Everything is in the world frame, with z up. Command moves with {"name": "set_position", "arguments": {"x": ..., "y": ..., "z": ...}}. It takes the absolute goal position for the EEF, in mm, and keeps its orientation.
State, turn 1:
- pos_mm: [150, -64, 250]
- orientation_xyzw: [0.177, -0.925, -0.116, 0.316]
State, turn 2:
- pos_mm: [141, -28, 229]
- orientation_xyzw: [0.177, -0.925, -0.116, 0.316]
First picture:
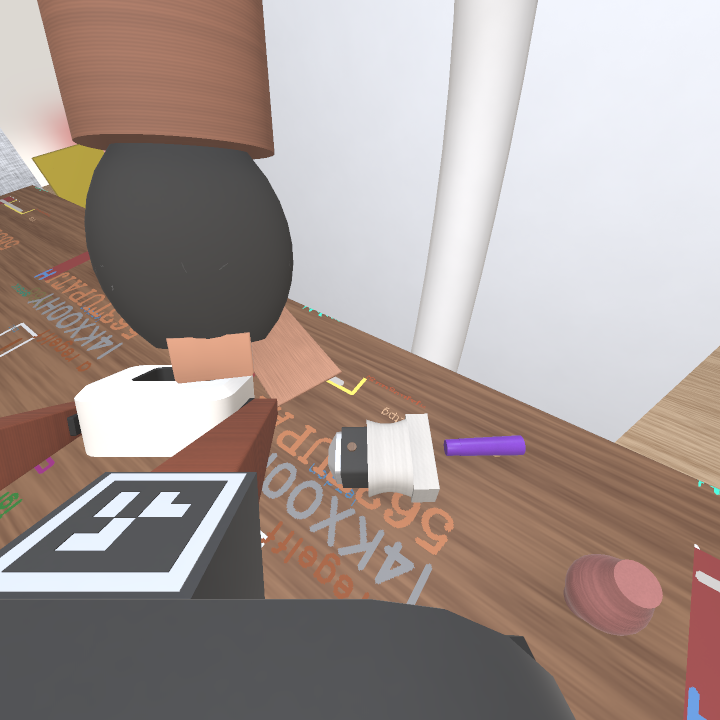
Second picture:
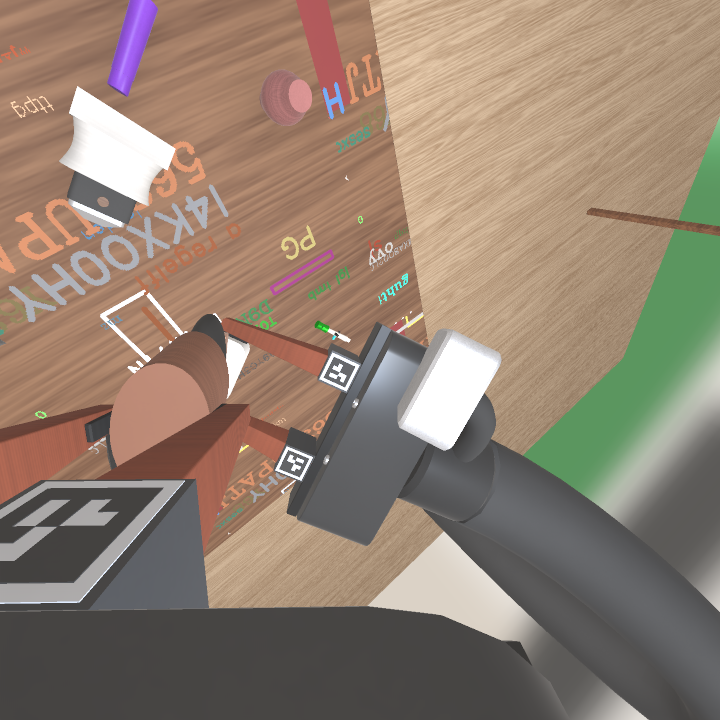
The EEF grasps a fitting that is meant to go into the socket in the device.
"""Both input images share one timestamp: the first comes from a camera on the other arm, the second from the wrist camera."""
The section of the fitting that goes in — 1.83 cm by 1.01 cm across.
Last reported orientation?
[0.177, -0.925, -0.116, 0.316]
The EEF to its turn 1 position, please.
{"name": "set_position", "arguments": {"x": 150, "y": -64, "z": 250}}
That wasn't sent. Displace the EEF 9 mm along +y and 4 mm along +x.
{"name": "set_position", "arguments": {"x": 145, "y": -19, "z": 229}}
